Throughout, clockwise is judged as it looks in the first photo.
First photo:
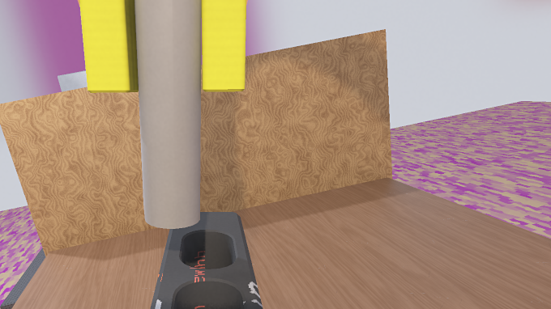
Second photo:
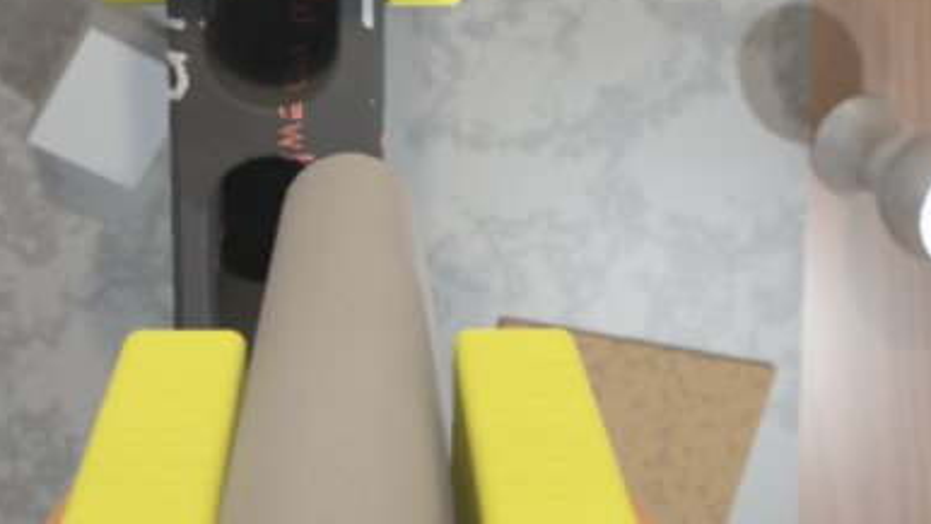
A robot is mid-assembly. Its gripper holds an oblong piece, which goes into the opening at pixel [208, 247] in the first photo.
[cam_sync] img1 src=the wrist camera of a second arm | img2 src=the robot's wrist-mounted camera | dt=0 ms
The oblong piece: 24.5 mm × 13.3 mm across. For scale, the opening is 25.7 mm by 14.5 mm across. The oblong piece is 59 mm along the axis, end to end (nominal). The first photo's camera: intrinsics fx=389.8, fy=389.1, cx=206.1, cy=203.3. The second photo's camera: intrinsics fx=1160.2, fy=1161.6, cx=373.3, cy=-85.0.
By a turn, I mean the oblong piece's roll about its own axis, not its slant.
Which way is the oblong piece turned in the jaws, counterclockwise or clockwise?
Counterclockwise

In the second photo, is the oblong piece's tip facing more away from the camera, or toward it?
Away
